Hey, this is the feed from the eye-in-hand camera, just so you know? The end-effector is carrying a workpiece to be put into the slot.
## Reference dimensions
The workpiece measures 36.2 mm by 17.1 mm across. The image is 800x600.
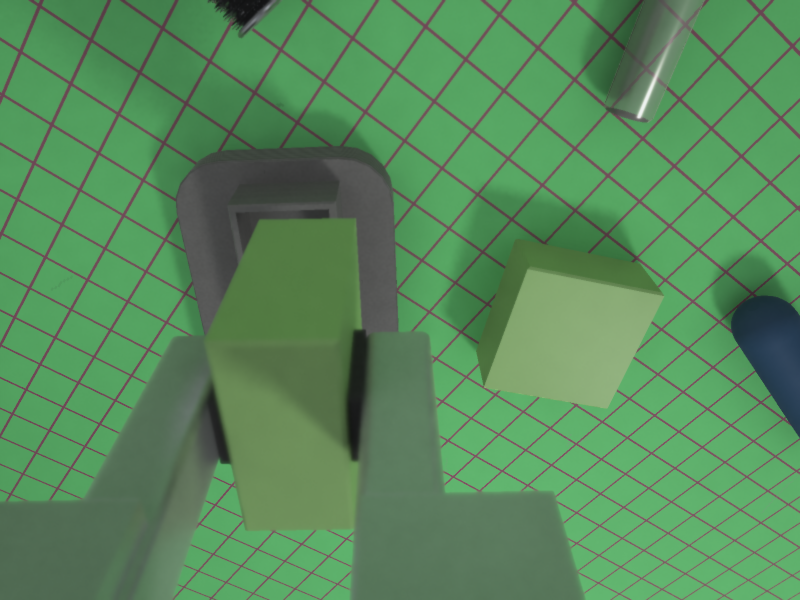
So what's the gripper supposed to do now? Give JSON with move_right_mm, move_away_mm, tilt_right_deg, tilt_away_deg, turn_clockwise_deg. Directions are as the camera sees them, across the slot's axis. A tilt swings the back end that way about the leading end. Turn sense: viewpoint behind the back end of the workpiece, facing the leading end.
{"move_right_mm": -5.5, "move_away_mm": 12.5, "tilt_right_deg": 0, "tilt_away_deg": -1, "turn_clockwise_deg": -1}
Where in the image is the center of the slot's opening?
(292, 289)
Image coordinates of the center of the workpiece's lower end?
(316, 304)
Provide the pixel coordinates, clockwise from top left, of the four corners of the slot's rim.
(235, 212), (328, 209), (342, 356), (261, 359)
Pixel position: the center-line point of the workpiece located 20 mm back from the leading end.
(303, 367)
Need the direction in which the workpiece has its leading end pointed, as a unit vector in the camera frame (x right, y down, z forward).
[-0.01, -0.52, 0.85]
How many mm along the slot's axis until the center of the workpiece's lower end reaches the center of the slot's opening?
25 mm
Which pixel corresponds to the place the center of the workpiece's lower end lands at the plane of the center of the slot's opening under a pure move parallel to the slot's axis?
(326, 248)
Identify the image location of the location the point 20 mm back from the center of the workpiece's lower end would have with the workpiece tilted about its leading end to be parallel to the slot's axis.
(304, 365)
